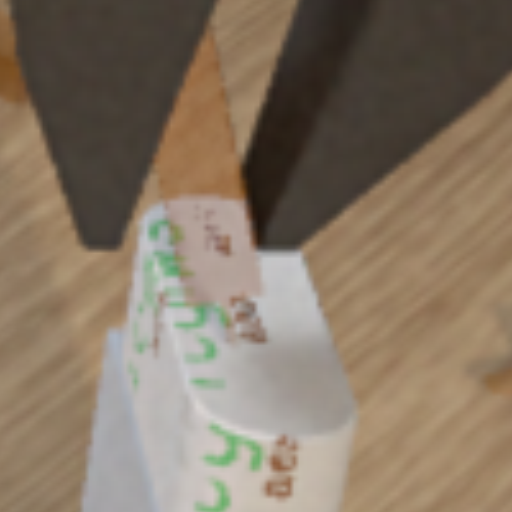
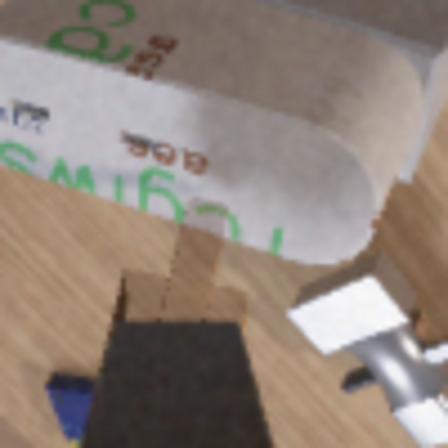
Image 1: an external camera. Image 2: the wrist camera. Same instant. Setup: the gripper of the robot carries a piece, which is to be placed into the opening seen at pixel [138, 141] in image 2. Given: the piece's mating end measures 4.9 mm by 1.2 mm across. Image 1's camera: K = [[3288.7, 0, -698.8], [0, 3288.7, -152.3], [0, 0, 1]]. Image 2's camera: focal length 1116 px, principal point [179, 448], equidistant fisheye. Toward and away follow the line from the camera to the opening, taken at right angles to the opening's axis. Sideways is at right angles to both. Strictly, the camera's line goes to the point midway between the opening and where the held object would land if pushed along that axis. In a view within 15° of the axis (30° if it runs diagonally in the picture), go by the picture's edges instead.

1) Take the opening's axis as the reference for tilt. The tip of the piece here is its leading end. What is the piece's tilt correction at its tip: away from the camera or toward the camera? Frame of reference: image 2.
The tip needs 12° away from the camera.

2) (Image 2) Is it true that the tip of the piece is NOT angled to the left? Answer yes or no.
no

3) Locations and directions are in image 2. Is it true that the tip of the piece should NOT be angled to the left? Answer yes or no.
yes

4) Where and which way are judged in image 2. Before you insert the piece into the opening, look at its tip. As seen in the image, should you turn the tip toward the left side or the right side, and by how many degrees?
The right side, 17 degrees

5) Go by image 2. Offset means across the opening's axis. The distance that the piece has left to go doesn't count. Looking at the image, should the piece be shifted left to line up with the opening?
Yes

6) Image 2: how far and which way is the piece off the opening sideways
11 mm right
